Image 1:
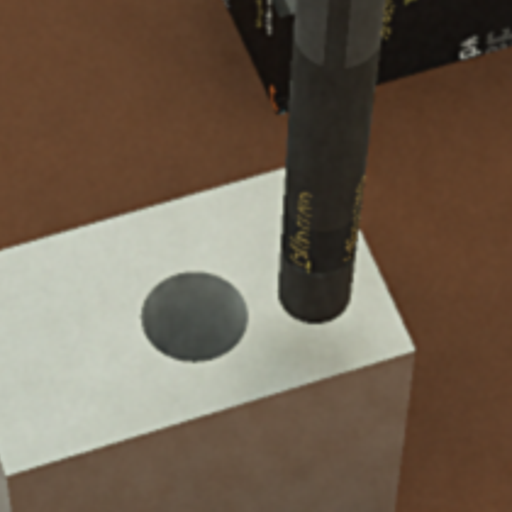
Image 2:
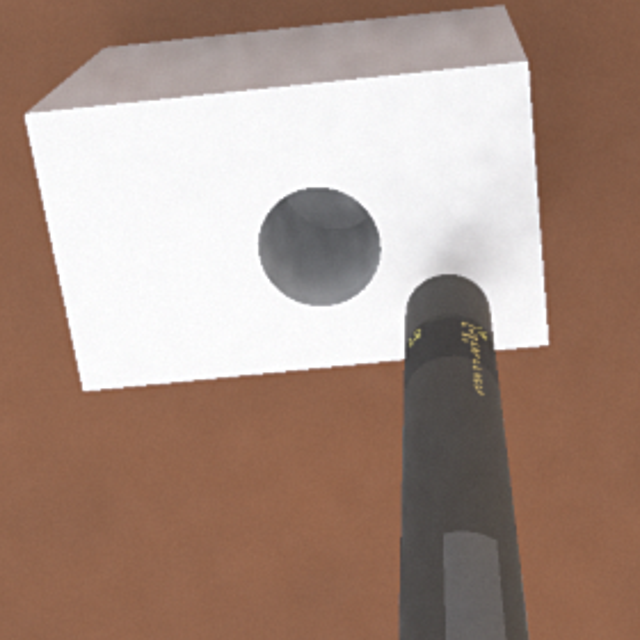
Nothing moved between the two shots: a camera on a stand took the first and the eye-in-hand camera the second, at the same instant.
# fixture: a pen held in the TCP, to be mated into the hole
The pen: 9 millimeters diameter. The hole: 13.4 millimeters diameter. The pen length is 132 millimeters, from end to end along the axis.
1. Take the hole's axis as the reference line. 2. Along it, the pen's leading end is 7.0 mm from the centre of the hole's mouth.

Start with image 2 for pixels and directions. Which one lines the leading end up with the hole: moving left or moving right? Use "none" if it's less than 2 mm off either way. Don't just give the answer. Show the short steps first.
Leading end at [447, 310], hole at [319, 247]
Gap along the axis ≈ 7.0 mm
Pushed straight in, it lands at [446, 290]
Its miss has a component of 129.3 px right
Scale that way ≈ 9.18 px/mm
Offset = 129.3 / 9.18 = 14.1 mm
Answer: Left
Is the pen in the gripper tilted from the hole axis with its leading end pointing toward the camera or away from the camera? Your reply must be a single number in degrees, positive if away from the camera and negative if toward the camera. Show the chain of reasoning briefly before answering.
Leading end at [447, 310]
50 mm back along its center line: [459, 554]
If it were straight, that would be at [461, 523]
The difference has a component of 31.0 px away from the camera
At about 11.85 px/mm, that's 31.0 / 11.85 = 2.6 mm
Its back end leans asin(2.6 / 50) = 3° that way, so its leading end points toward the camera
Answer: -3
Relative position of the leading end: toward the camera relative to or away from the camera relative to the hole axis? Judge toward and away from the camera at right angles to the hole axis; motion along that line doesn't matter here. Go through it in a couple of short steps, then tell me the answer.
Image 2: leading end at [447, 310], hole at [319, 247]
Image 1: leading end at [314, 296], hole at [194, 316]
Let g be the gap along the axis, d the offset away from image 2's camera, and s the offset to the right in image 2
s ≈ 14.1 mm
In image 2 it looks 3.6 mm out along the axis: 0.28 g + 0.95 d - 0.15 s = 3.6
In image 1 it looks 2.3 mm out along the axis: 0.53 g - 0.84 d + 0.13 s = 2.3
Solving: g = 7.1 mm, d = 3.9 mm
Answer: Away
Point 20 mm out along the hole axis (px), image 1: [193, 225]
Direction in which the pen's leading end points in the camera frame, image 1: [0.00, 0.48, 0.88]
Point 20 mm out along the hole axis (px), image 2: [307, 306]
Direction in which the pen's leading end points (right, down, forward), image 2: [-0.01, -0.46, 0.89]
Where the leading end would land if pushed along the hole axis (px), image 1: [312, 326]
